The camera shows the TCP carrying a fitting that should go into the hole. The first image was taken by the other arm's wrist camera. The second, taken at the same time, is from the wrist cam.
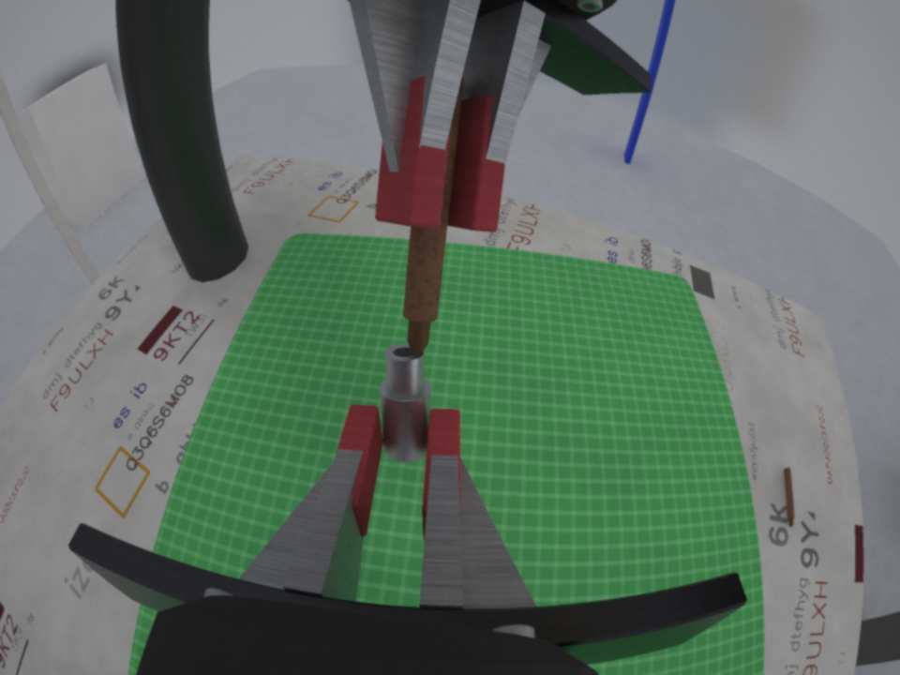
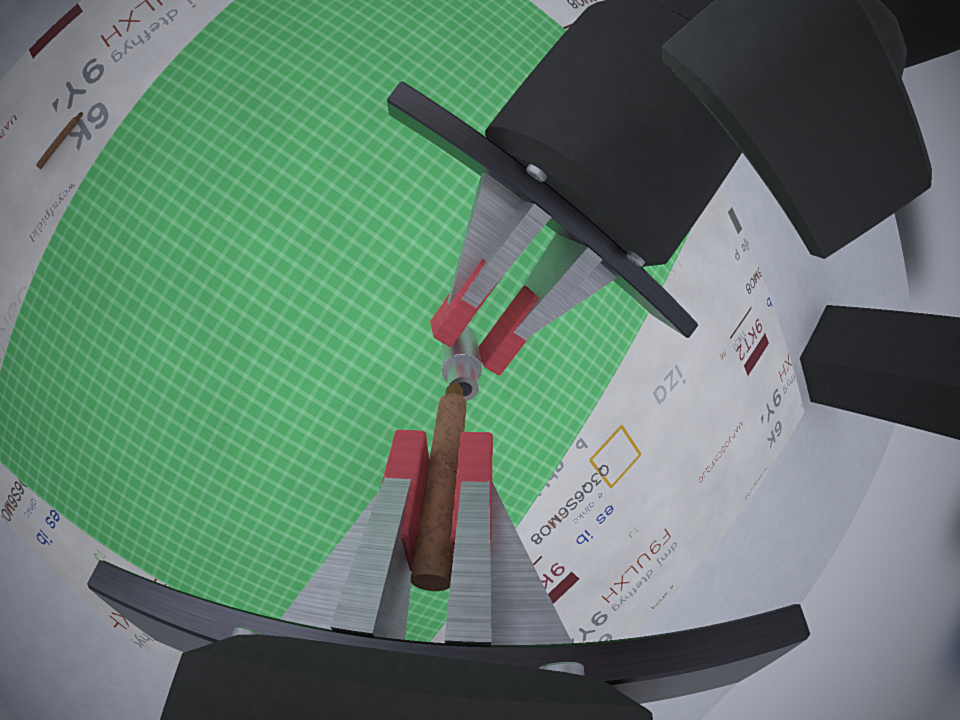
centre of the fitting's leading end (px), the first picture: (417, 350)
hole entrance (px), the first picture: (404, 352)
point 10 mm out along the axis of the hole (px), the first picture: (403, 304)
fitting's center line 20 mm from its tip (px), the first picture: (426, 250)
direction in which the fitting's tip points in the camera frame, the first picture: [-0.11, 0.94, 0.33]
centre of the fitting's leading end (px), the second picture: (455, 386)
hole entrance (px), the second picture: (463, 389)
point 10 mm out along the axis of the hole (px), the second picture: (465, 415)
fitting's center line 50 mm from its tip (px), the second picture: (432, 567)
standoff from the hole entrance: 0 mm
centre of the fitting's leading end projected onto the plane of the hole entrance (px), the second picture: (455, 385)
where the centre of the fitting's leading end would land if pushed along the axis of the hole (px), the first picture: (417, 352)
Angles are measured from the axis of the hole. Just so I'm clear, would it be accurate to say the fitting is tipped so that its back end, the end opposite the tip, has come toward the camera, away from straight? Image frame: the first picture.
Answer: No
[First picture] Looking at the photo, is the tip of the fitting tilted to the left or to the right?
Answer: To the left.
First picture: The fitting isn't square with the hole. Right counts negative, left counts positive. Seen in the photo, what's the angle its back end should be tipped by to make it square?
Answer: 5°
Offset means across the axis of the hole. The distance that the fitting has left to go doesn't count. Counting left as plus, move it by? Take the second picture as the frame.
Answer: -2 mm
